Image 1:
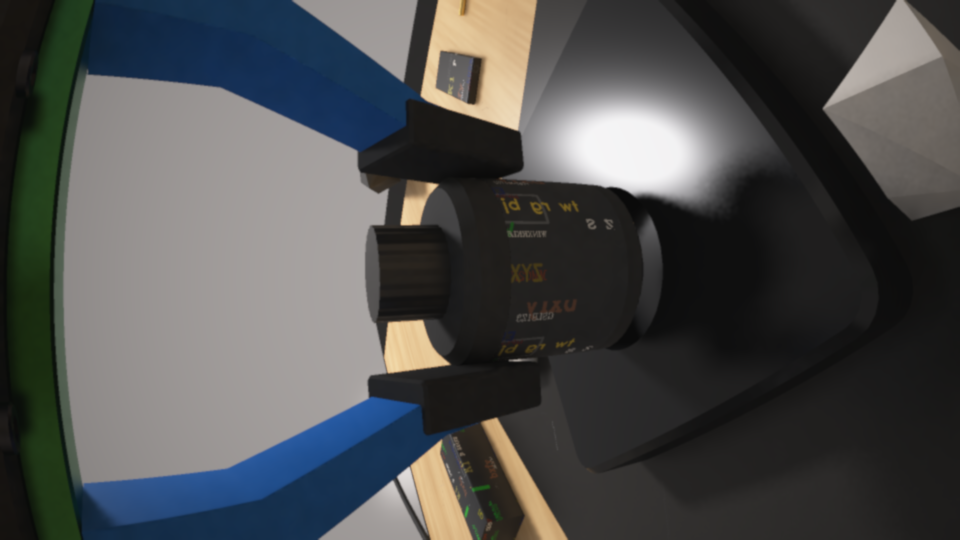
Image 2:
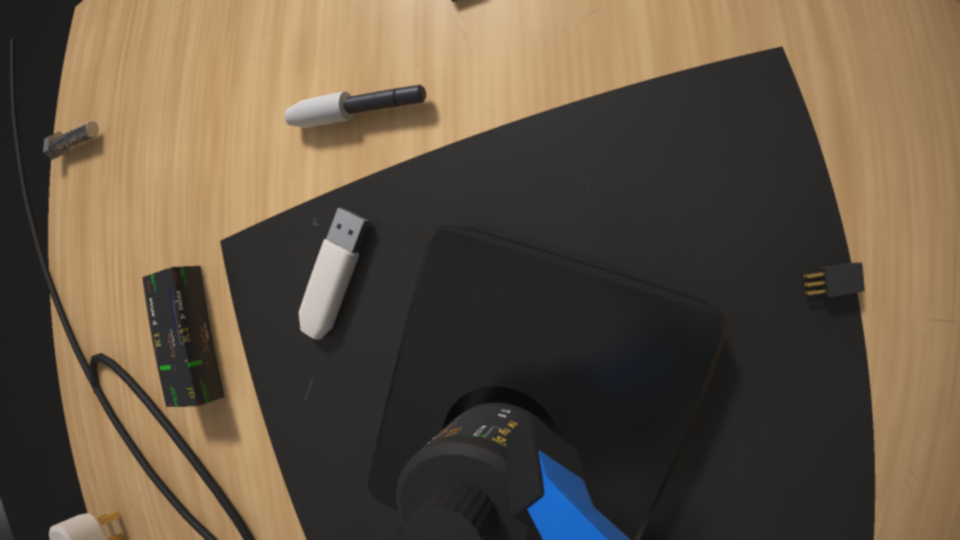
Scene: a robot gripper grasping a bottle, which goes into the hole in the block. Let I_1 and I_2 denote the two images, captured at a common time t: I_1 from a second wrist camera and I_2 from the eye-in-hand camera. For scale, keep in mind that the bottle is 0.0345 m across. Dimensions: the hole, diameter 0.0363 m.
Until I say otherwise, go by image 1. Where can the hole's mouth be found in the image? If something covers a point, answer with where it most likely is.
[607, 268]
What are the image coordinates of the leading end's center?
[597, 267]
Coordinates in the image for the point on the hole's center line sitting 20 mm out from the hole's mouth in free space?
[527, 271]
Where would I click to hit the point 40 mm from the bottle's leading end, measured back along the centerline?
[409, 272]
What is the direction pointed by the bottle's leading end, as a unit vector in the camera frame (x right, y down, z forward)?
[0.93, -0.04, 0.36]
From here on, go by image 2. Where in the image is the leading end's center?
[501, 457]
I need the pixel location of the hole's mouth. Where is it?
[498, 444]
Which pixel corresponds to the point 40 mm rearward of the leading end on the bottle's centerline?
[454, 525]
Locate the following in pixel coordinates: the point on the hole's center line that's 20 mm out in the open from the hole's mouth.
[478, 471]
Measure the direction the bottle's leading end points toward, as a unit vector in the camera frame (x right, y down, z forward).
[0.29, -0.05, 0.95]
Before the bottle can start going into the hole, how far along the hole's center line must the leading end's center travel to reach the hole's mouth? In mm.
4.9 mm
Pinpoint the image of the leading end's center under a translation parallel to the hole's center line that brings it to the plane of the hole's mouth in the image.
[506, 451]
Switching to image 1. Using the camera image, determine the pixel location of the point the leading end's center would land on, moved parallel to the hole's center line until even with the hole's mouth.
[615, 266]
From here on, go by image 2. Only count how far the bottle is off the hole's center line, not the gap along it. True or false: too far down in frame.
True
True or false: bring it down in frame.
False
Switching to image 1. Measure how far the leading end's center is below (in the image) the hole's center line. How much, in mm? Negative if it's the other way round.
-0.4
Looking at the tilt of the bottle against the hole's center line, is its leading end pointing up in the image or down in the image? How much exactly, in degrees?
0°
